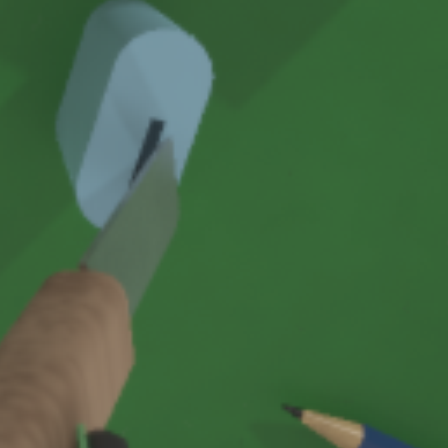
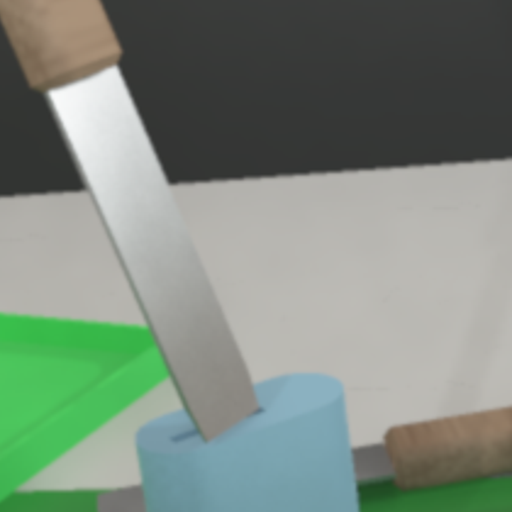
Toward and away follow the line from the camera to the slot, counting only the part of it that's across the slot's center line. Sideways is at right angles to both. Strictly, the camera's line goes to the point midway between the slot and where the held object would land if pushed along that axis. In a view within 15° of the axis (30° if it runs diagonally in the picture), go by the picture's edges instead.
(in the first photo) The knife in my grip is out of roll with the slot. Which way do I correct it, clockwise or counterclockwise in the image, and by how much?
Clockwise, by 23.9°.
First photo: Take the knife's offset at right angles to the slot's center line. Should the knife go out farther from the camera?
No
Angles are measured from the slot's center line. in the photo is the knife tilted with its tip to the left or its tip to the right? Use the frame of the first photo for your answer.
right
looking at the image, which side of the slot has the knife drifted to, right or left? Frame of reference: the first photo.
right
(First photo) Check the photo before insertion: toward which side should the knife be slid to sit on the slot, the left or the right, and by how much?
The left, 4.5 mm
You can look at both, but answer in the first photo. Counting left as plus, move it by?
4.5 mm
